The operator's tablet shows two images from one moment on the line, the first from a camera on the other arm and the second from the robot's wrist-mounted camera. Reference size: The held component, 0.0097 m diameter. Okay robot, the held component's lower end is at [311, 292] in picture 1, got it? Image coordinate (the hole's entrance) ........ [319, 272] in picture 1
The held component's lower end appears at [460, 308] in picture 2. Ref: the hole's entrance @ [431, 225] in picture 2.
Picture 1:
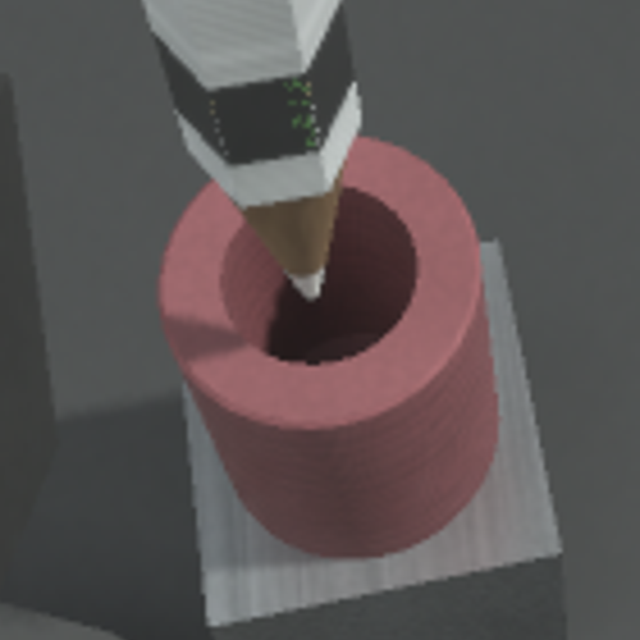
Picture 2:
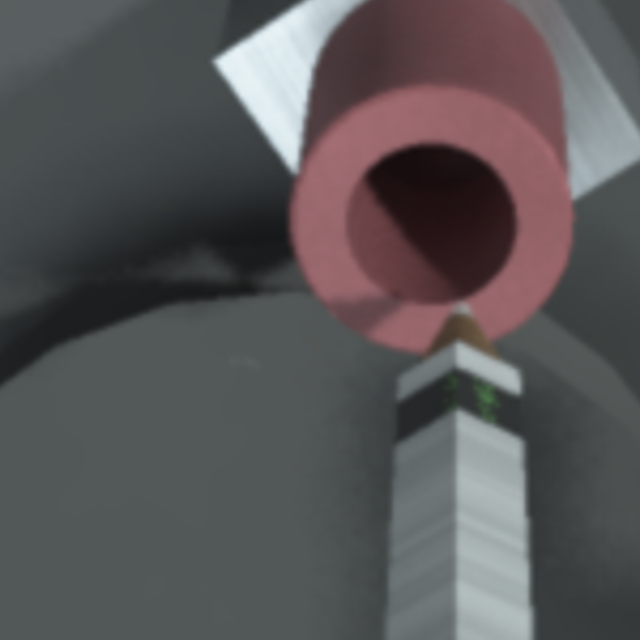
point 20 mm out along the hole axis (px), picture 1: [279, 127]
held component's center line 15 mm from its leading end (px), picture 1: [284, 174]
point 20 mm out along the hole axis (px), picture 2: [428, 327]
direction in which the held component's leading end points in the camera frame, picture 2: [0.00, -0.52, 0.86]
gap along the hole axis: 0.7 cm
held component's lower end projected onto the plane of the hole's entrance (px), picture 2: [460, 274]
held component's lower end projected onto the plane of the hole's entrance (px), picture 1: [324, 335]

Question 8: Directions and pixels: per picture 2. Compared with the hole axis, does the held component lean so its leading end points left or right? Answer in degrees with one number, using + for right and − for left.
0

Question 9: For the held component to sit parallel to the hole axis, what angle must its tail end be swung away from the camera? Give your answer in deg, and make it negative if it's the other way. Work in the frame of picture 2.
2

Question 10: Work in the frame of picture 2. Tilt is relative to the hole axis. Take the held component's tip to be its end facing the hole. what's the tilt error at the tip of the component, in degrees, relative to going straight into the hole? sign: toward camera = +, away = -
-2°

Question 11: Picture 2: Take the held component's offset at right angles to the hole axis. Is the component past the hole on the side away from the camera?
Yes

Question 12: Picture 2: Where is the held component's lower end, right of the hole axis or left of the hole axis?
right

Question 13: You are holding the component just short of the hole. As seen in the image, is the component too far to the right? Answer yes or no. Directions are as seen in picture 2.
Yes

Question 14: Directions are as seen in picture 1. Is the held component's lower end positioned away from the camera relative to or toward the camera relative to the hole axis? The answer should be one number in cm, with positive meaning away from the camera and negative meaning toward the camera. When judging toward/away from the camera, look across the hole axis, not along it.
-0.5

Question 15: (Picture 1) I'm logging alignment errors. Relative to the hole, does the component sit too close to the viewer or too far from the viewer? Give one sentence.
It sits too close to the viewer.
